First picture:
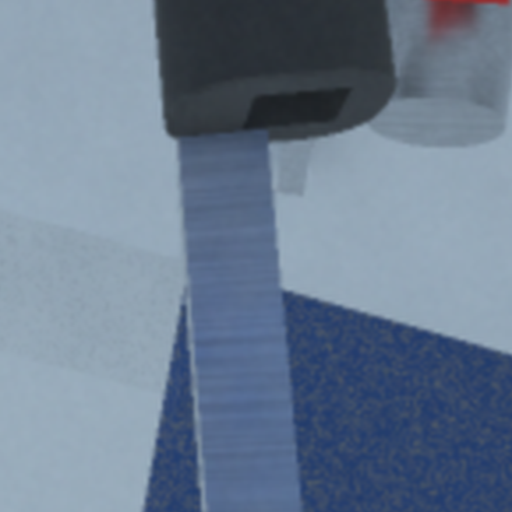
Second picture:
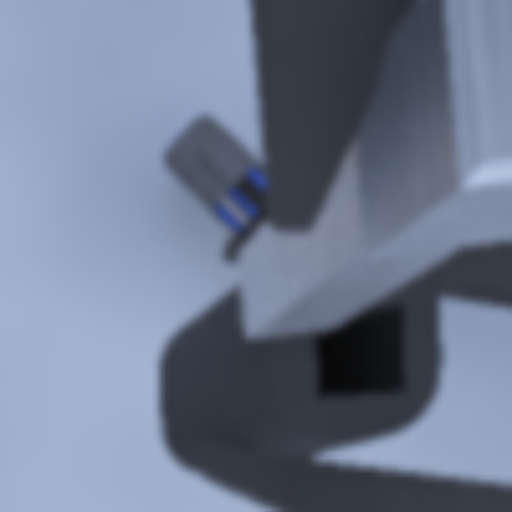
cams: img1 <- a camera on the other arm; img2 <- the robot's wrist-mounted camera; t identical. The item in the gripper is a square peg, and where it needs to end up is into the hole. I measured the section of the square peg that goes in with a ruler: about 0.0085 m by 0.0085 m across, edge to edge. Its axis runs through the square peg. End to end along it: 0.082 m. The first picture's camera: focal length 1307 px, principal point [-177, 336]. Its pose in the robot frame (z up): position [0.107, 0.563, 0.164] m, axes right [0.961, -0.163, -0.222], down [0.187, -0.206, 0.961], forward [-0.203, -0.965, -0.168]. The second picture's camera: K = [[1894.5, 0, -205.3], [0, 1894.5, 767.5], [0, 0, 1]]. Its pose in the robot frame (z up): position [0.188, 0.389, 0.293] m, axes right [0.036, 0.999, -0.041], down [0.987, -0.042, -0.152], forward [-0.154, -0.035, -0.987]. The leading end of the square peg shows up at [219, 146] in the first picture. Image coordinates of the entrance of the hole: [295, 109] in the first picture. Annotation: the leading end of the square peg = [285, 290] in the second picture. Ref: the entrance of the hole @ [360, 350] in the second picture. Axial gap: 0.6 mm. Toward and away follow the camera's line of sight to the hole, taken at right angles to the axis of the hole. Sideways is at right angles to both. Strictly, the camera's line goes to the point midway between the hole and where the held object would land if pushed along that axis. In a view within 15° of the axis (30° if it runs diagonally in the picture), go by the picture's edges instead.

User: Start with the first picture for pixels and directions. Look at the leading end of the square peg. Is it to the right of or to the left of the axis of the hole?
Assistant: Left
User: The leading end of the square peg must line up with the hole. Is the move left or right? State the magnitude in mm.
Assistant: Right, 7 mm
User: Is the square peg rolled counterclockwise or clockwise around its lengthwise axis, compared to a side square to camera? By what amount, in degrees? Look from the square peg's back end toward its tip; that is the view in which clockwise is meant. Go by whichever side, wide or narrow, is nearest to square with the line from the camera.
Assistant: Clockwise, 4°
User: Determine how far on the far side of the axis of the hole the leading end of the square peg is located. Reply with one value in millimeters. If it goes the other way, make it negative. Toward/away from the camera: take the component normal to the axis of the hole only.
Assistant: 6
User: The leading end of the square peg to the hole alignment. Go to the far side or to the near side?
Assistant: Near side
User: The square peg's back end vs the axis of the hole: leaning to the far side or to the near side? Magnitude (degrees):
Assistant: Far side, 2°
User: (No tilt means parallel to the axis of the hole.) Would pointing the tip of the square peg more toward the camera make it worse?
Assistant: Yes
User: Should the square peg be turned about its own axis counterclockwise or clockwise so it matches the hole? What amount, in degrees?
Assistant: Clockwise, 3°
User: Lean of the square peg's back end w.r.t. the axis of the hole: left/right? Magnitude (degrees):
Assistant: Left, 1°
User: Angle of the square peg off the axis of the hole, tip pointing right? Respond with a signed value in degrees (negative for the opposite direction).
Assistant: 1
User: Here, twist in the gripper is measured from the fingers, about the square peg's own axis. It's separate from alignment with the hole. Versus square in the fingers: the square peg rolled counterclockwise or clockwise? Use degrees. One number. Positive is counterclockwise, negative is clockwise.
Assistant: 7
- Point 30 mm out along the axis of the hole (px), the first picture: [329, 418]
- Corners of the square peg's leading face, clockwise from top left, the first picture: [177, 137], [267, 129], [259, 155], [175, 162]
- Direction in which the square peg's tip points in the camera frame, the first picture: [-0.03, -0.98, 0.18]
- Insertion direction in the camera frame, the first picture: [-0.03, -0.98, 0.21]
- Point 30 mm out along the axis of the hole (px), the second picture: [456, 307]
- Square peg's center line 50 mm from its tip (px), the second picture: [416, 183]
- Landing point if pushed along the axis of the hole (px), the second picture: [283, 291]
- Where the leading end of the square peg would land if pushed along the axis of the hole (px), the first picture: [219, 141]
